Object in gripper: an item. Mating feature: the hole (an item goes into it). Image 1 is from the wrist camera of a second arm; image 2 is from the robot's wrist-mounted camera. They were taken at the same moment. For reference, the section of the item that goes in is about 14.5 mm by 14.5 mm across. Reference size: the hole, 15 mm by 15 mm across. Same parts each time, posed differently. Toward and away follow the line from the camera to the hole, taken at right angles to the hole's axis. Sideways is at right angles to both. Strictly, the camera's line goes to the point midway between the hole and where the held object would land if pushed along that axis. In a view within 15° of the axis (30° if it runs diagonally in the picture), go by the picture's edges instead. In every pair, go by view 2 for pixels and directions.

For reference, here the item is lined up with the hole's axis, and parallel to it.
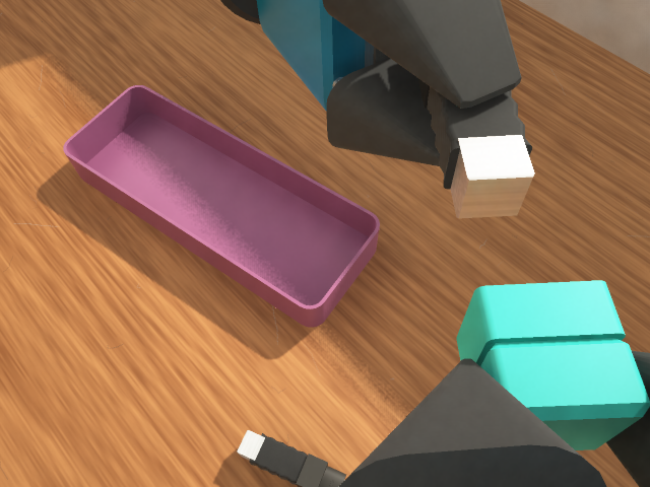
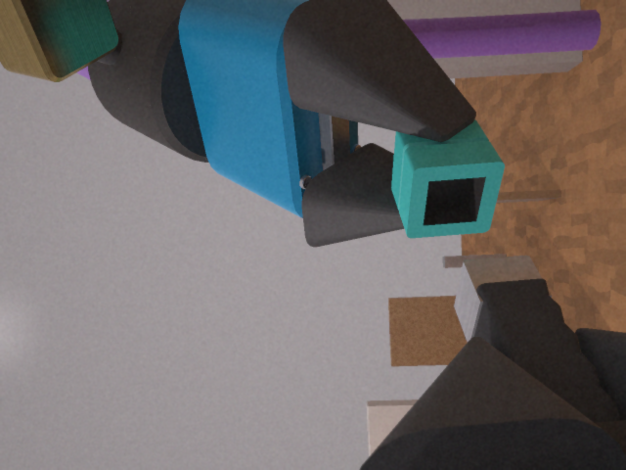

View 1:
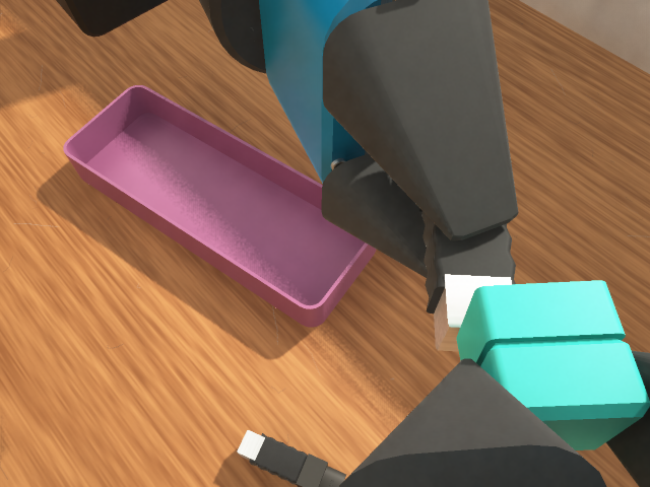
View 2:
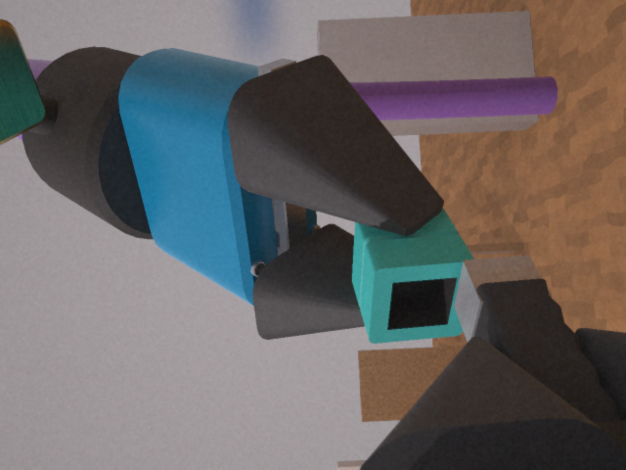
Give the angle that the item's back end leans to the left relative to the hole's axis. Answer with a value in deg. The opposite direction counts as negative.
5
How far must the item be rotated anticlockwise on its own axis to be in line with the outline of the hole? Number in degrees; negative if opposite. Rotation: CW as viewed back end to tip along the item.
-2
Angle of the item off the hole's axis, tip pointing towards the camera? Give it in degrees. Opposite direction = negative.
3
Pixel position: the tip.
[489, 279]

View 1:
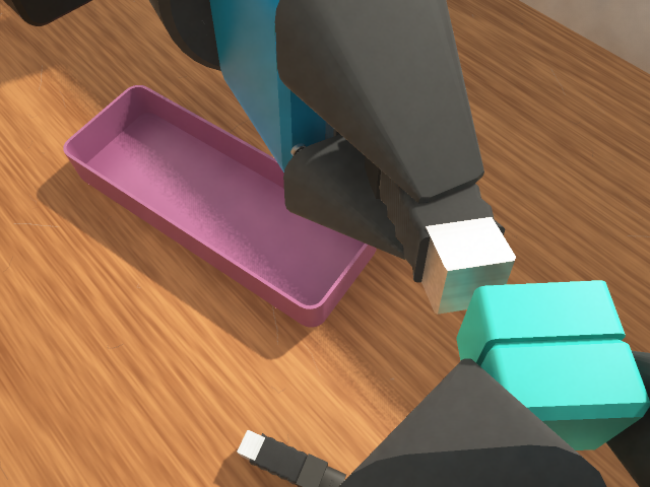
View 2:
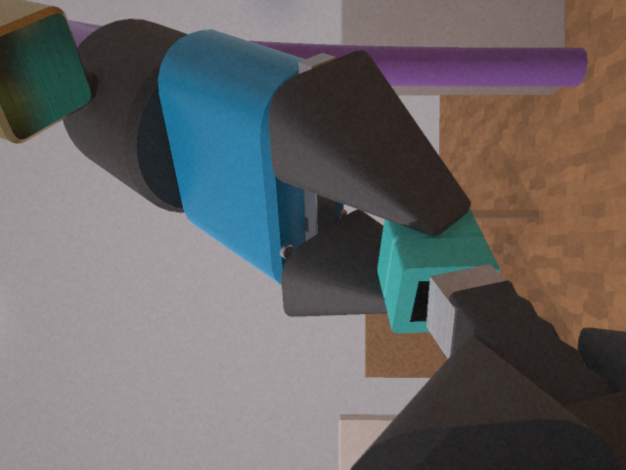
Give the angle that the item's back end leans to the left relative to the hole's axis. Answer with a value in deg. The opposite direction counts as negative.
-13
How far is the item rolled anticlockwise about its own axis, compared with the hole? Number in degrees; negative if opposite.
3
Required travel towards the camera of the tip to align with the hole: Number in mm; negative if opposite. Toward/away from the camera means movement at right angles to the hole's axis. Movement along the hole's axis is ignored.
-8.1
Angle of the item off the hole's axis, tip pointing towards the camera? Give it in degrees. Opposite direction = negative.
-5
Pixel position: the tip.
[456, 294]

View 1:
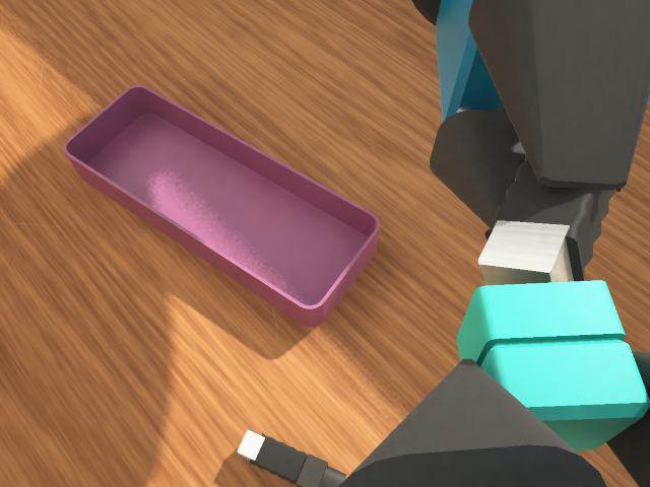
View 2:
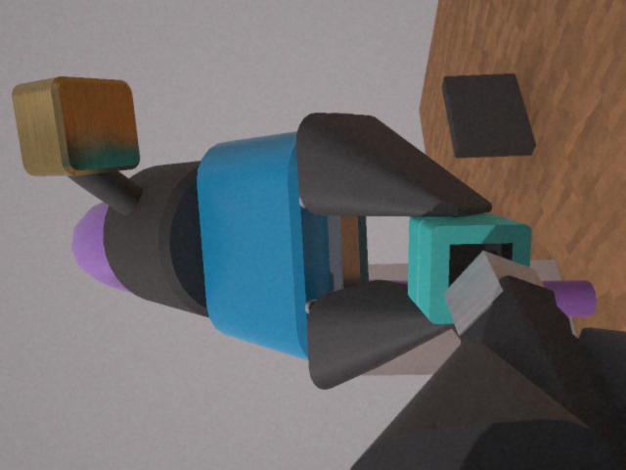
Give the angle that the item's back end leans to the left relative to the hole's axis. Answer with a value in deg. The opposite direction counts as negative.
-2
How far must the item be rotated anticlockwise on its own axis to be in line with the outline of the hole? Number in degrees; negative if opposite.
25
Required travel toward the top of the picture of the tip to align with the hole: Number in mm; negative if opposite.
0.0
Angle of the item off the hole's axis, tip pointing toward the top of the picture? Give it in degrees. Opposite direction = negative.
31
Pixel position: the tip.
[487, 280]

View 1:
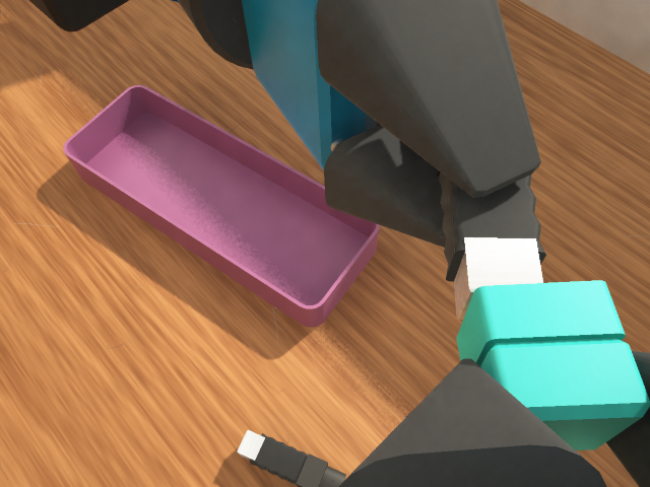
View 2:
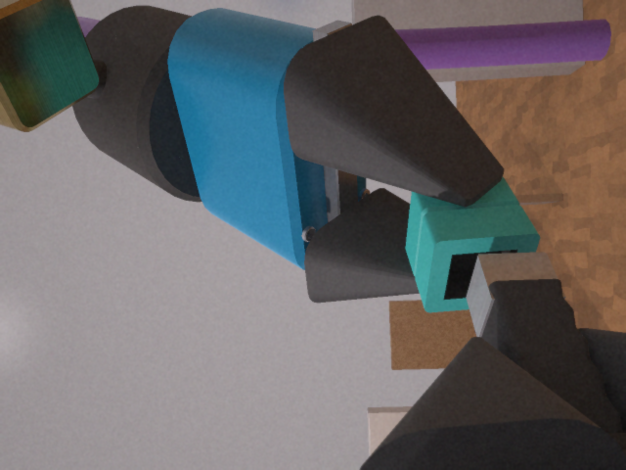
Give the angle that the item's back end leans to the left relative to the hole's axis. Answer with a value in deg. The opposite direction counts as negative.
5
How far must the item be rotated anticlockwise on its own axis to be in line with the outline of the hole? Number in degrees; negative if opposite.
0
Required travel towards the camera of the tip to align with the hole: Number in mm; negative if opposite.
-1.5
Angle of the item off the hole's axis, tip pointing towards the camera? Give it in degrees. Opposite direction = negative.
3
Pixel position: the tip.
[503, 273]

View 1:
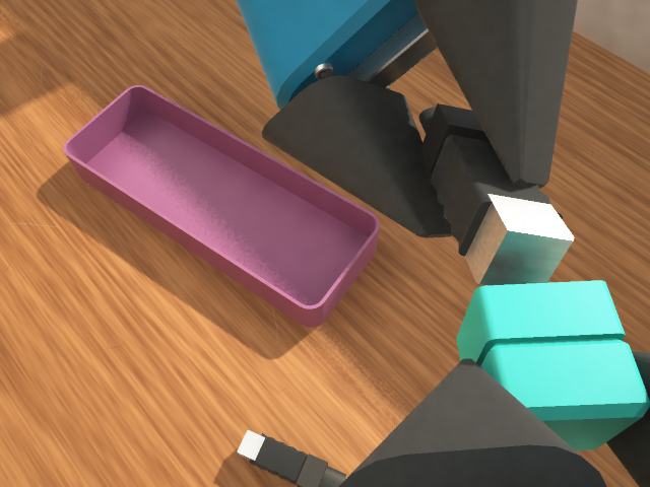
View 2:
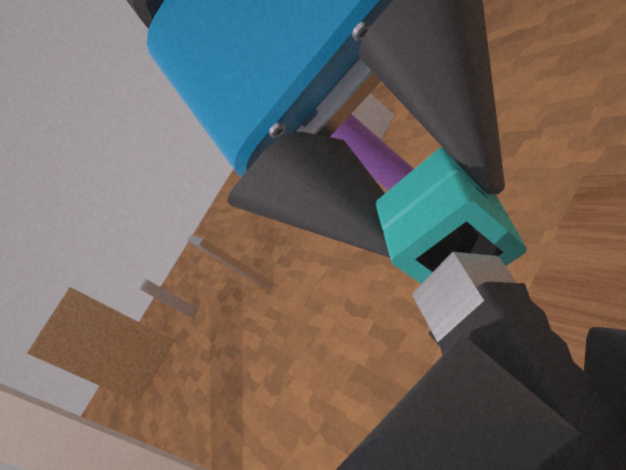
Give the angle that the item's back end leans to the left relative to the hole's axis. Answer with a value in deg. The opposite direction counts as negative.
-9
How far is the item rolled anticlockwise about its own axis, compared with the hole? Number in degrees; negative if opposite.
16
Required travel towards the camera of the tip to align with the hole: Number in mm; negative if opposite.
-4.3
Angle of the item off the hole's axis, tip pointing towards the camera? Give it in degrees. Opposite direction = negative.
16
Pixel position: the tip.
[454, 274]
